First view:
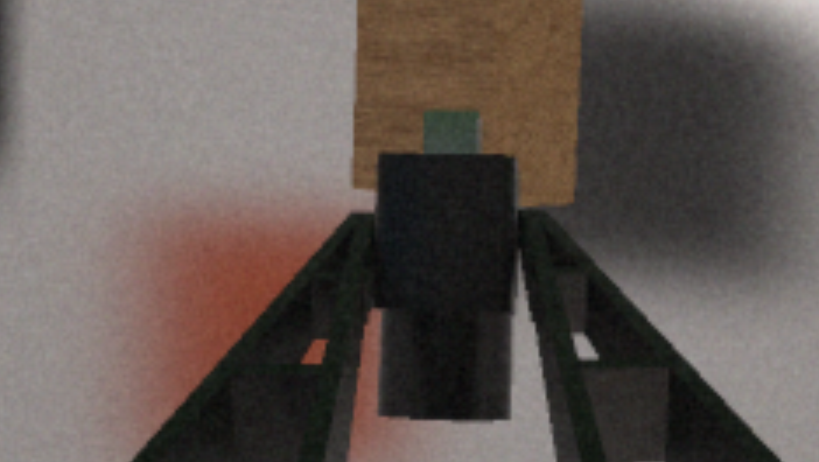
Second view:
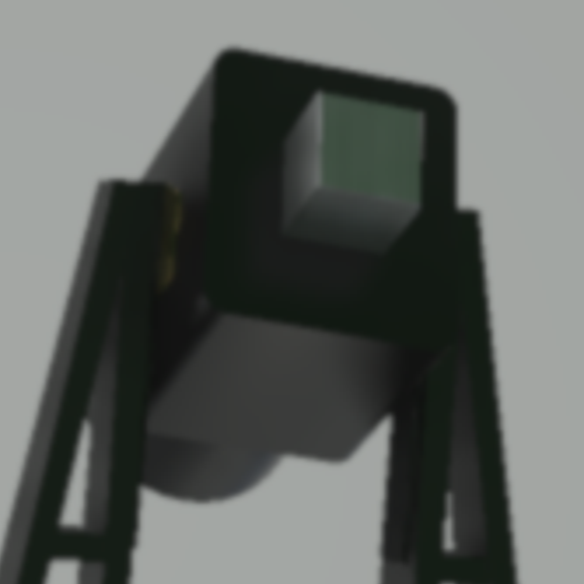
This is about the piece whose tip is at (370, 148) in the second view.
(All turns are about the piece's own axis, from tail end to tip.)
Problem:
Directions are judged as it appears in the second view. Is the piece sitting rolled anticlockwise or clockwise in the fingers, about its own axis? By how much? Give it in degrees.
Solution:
clockwise, 4.6 degrees

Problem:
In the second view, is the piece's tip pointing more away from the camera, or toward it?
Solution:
toward

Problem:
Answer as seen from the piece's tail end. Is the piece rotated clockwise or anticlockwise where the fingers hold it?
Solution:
anticlockwise
